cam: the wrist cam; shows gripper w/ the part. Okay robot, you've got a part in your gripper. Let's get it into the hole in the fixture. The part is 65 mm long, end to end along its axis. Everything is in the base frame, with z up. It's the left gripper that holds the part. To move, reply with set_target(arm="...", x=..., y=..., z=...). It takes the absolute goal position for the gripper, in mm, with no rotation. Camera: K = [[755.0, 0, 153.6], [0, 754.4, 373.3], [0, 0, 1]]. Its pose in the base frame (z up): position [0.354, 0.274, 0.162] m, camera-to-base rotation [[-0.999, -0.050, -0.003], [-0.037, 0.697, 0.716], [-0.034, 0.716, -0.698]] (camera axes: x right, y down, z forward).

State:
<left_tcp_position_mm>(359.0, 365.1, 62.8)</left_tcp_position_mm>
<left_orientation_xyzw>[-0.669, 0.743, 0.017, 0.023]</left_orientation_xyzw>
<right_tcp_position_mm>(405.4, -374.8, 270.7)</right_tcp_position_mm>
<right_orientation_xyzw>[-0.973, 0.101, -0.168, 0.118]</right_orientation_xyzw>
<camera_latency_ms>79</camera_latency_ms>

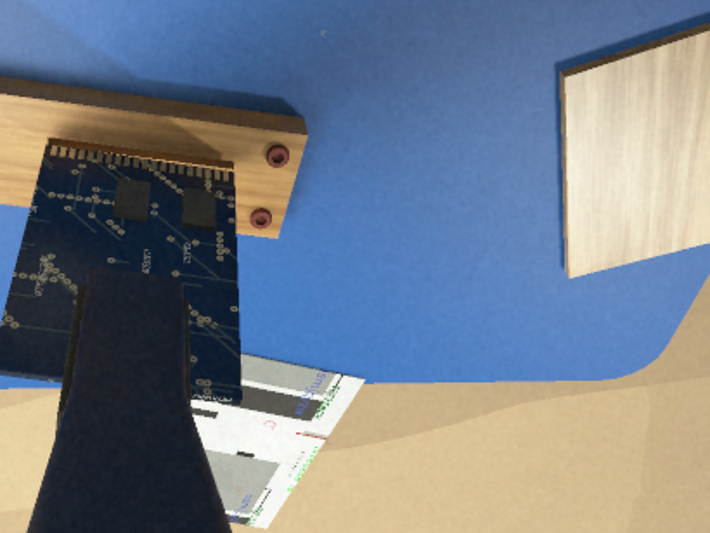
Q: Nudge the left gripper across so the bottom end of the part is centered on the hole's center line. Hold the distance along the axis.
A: set_target(arm="left", x=359.0, y=365.2, z=62.8)
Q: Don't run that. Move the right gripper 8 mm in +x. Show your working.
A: Now at (405.4, -374.8, 270.7)
Move by (8.0, 0.0, 0.0)
x: 405.4 + 8.0 = 413.4
y: -374.8 + 0.0 = -374.8
z: 270.7 + 0.0 = 270.7
So: set_target(arm="right", x=413.4, y=-374.8, z=270.7)
